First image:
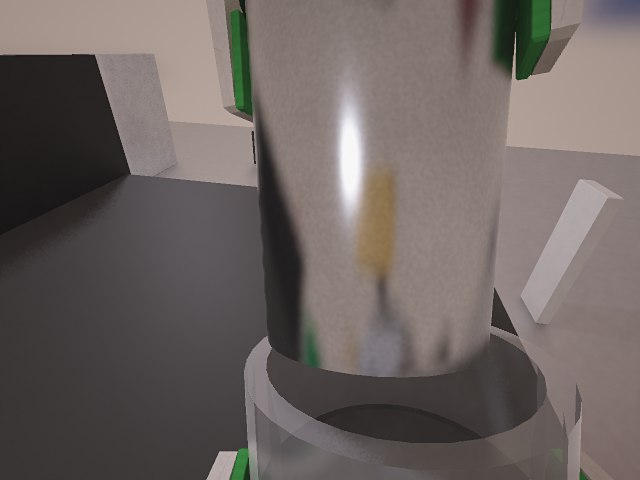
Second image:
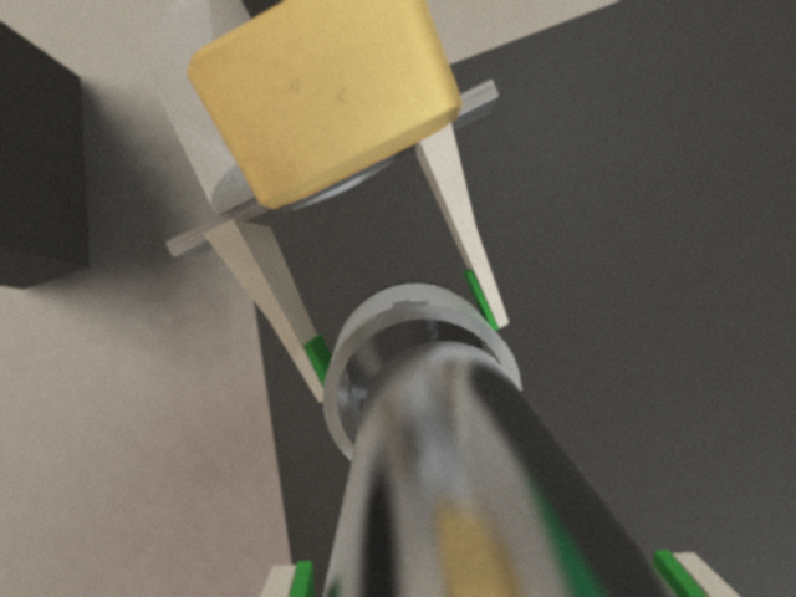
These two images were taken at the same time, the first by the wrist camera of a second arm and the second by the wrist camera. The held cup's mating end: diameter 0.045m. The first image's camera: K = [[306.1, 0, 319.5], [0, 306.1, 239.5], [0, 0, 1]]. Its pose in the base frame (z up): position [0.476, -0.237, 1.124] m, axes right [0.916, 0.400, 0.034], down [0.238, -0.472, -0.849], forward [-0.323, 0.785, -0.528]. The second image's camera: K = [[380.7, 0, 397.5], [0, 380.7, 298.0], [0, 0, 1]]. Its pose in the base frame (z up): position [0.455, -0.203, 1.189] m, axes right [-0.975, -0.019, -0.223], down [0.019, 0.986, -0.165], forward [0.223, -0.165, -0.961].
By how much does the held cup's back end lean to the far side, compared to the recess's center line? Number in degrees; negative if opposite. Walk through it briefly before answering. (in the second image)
Leading end at (439, 408)
30 mm back along its center line: (457, 491)
If it were straight, that would be at (458, 478)
The difference has a component of 12.6 px to the far side
At about 3.78 px/mm, that's 12.6 / 3.78 = 3.3 mm
Its back end leans asin(3.3 / 30) = 6° that way, so its leading end points to the near side
So: +6
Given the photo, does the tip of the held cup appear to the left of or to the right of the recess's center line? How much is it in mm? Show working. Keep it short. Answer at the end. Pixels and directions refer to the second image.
Leading end at (439, 408), recess at (422, 401)
Gap along the axis ≈ 2.7 mm
Pushed straight in, it lands at (437, 404)
Its miss has a component of 14.0 px right
Scale that way ≈ 3.27 px/mm
Offset = 14.0 / 3.27 = 4.3 mm
So: right, 4.3 mm
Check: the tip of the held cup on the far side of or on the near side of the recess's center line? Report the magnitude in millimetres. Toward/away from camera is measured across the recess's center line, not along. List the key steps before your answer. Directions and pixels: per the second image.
The second image: leading end at (439, 408), recess at (422, 401)
The first image: leading end at (371, 334), recess at (392, 351)
Let g be the gap along the axis, d the offset away from the second image's camera, and s the offset to the right in the second image
s ≈ 4.3 mm
In the second image it looks 3.0 mm out along the axis: 0.49 g + 0.87 d - 0.03 s = 3.0
In the first image it looks 3.3 mm out along the axis: 0.91 g + 0.41 d - 0.01 s = 3.3
Solving: g = 2.8 mm, d = 2.0 mm
So: far side, 2.0 mm
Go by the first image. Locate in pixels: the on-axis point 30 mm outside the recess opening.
(389, 208)
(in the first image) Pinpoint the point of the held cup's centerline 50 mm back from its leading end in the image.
(372, 109)
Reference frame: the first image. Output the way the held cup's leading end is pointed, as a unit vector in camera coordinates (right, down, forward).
[-0.01, 1.00, -0.03]
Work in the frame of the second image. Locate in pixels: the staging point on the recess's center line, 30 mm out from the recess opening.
(435, 466)
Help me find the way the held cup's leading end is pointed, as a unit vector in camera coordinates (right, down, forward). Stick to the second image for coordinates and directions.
[-0.04, -0.35, 0.94]
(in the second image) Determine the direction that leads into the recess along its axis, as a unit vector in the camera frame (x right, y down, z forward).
[-0.04, -0.24, 0.97]
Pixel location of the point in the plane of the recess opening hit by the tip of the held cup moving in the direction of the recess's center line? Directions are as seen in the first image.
(372, 346)
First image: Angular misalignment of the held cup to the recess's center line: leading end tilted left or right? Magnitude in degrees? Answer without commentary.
left, 1°
